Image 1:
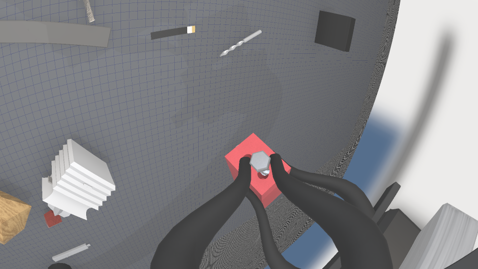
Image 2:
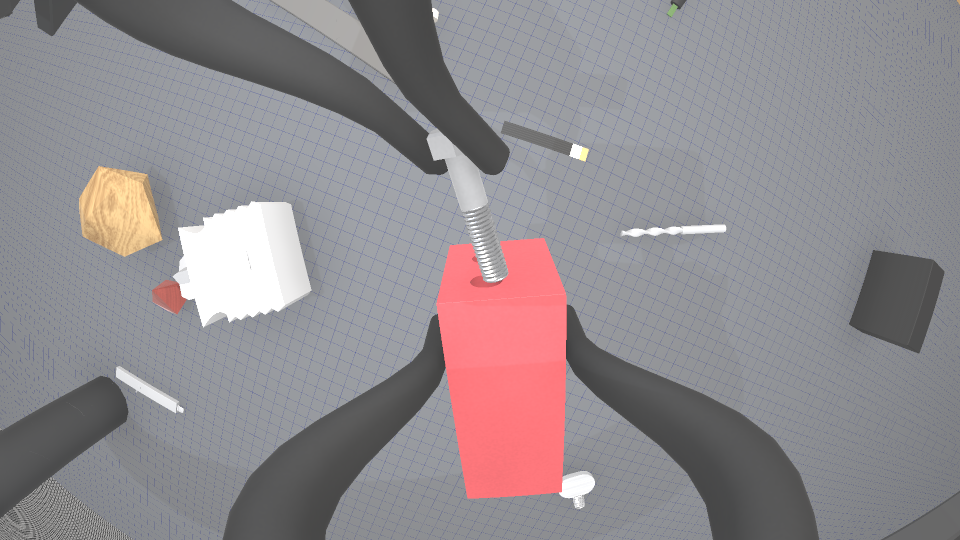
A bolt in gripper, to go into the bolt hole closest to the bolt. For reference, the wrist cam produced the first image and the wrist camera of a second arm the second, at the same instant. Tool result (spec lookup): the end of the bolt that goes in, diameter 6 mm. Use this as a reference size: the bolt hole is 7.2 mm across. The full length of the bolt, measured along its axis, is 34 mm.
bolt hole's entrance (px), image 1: (263, 174)
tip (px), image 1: (265, 171)
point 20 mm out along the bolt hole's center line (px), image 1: (263, 162)
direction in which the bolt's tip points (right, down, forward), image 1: [0.19, 0.31, 0.93]
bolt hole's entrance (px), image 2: (486, 280)
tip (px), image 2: (496, 276)
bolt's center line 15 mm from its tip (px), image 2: (477, 214)
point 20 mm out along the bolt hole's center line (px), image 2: (478, 191)
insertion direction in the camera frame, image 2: [0.09, 0.92, 0.37]
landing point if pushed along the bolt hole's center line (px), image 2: (496, 279)
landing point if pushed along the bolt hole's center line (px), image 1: (265, 171)
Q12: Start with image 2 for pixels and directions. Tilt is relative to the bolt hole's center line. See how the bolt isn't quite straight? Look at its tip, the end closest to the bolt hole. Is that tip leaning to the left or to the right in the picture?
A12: Right
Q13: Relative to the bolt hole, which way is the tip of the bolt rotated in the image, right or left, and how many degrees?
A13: Right, 11 degrees
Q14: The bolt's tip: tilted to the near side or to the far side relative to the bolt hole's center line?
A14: far side
